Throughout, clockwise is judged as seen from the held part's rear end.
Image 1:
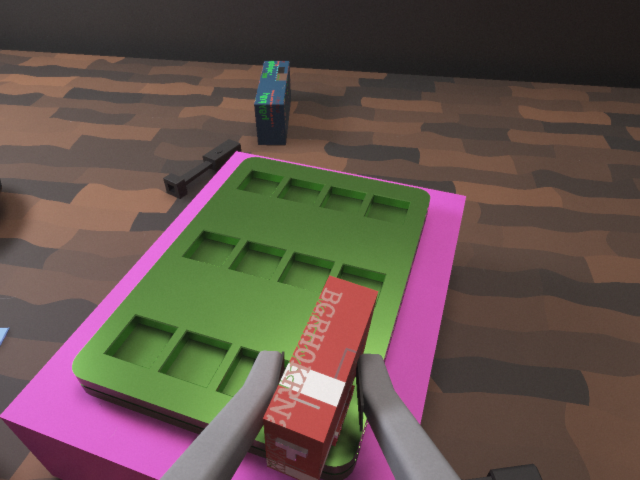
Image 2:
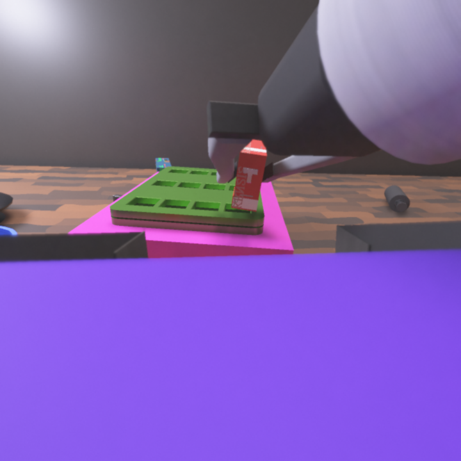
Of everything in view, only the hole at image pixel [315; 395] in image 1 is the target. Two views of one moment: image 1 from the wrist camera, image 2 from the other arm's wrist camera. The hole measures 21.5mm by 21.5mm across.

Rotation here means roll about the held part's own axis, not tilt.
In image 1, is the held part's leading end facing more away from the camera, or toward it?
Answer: Away

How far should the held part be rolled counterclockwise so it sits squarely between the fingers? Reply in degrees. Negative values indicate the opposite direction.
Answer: 19

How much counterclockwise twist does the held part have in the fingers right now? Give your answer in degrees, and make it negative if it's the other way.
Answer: -19
